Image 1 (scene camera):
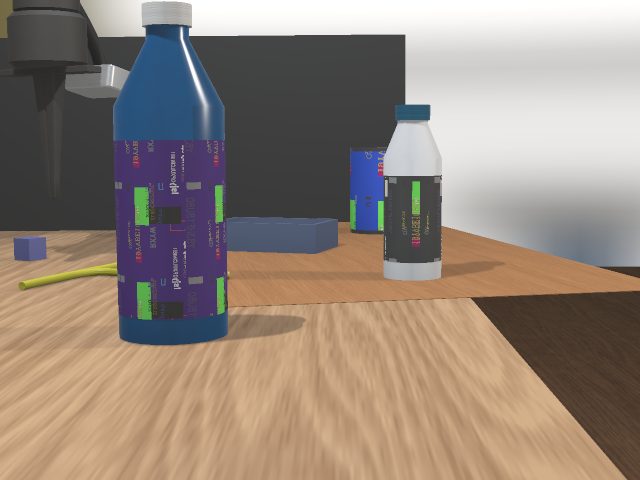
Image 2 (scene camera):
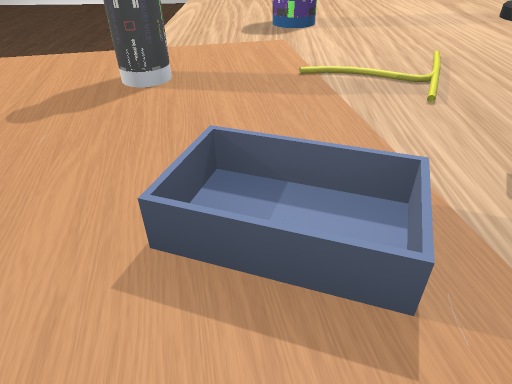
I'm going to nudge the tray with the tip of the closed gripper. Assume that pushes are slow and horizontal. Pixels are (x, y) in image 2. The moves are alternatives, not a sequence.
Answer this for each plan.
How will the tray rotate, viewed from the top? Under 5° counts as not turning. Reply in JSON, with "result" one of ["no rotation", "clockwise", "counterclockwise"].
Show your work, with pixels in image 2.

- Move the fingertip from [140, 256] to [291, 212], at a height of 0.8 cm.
Center of mass: [291, 209]
The line of the push goes through the center of mass.
The fingertip meets that side 47° from head-on, so it slides along it, and the force ends up left of the center of mass.
That turns it clockwise.
Answer: {"result": "clockwise"}

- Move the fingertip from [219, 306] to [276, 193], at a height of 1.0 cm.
Center of mass: [291, 209]
Looking along the push, its line passes 1.1 cm left of the center of mass.
Pushing on the left turns it clockwise.
Answer: {"result": "clockwise"}

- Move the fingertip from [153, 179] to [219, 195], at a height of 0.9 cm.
Center of mass: [291, 209]
Looking along the push, its line passes 0.1 cm right of the center of mass.
That leaves almost no lever to turn it.
Answer: {"result": "no rotation"}

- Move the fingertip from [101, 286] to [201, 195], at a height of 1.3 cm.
Center of mass: [291, 209]
Looking along the push, its line passes 4.6 cm left of the center of mass.
Pushing on the left turns it clockwise.
Answer: {"result": "clockwise"}

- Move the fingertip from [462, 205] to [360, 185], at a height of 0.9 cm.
Center of mass: [291, 209]
Looking along the push, its line passes 3.6 cm right of the center of mass.
Pushing on the right turns it counterclockwise.
Answer: {"result": "counterclockwise"}

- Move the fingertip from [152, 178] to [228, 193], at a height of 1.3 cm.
Center of mass: [291, 209]
The line of the push goes through the center of mass.
That leaves almost no lever to turn it.
Answer: {"result": "no rotation"}
